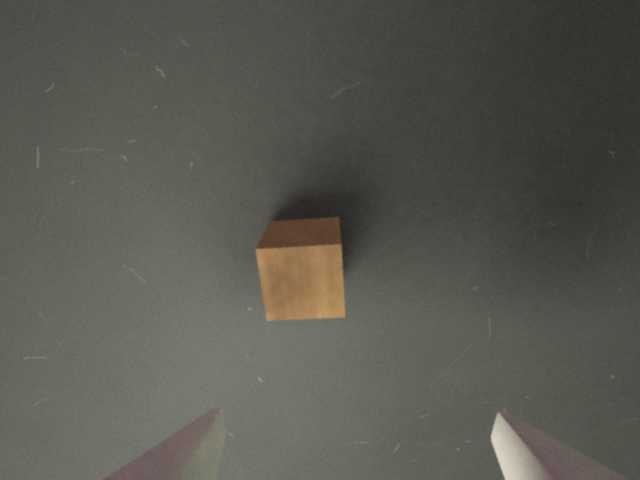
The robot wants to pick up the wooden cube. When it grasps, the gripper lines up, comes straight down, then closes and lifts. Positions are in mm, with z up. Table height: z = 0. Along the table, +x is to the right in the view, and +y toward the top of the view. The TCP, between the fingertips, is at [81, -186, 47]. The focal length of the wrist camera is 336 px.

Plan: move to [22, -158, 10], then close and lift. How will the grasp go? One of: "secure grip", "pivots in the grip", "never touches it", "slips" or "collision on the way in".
collision on the way in

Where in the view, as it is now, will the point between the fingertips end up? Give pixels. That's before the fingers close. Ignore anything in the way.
[206, 287]
